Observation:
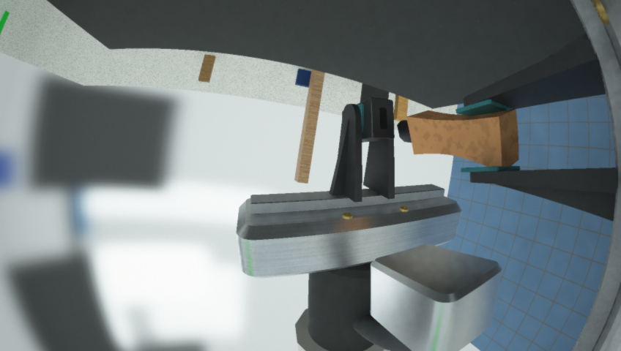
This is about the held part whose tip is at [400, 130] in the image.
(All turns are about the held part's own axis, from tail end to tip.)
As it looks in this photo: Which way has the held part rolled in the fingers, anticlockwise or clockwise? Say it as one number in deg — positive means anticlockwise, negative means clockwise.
18
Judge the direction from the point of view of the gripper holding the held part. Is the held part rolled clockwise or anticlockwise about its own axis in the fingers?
anticlockwise
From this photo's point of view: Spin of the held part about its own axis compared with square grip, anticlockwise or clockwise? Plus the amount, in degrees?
anticlockwise, 18°
